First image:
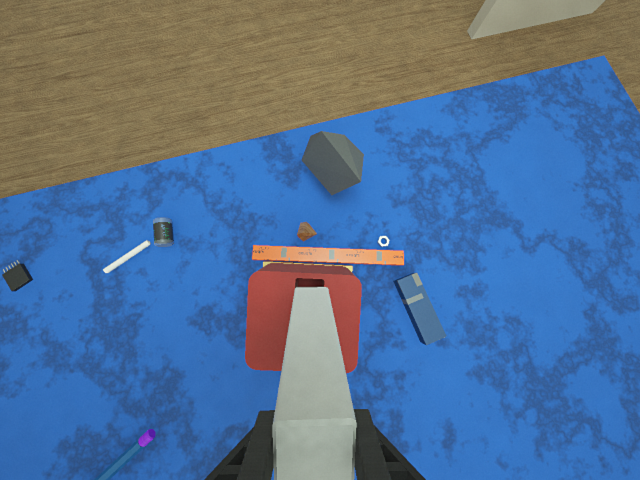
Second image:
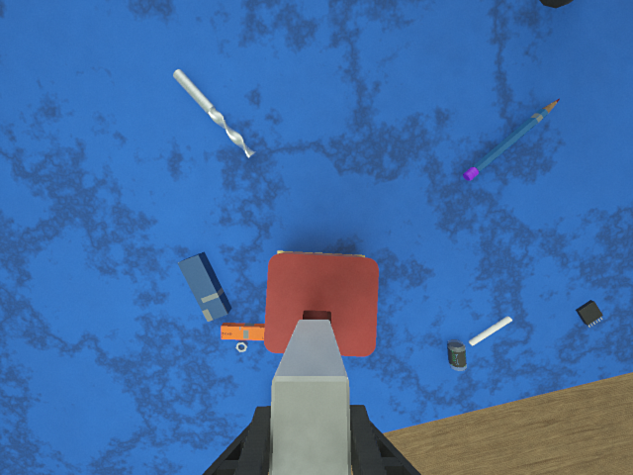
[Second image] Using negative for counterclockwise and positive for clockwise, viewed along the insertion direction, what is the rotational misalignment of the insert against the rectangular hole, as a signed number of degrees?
-2.8°

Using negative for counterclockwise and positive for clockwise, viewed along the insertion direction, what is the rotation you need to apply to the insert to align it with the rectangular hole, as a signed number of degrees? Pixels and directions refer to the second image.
+2.8°

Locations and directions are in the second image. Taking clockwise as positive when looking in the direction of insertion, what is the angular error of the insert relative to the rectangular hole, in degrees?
-2.8°

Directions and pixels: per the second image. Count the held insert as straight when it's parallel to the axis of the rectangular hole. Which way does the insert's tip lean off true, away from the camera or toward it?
Away

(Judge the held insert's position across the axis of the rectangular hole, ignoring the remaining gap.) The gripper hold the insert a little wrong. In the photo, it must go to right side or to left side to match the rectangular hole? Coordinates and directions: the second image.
Right side

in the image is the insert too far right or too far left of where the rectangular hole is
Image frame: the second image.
too far left
